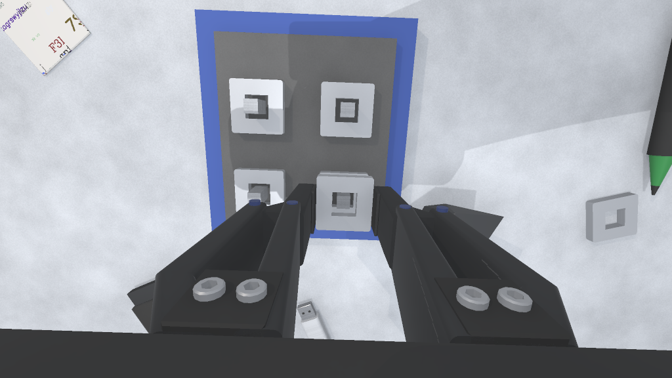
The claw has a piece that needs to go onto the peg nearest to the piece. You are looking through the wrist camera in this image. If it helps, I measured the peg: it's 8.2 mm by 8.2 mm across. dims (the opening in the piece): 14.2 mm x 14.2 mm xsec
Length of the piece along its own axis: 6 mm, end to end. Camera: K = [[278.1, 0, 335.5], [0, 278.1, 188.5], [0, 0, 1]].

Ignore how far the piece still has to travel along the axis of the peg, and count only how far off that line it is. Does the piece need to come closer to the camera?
No.
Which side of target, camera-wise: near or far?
Near.
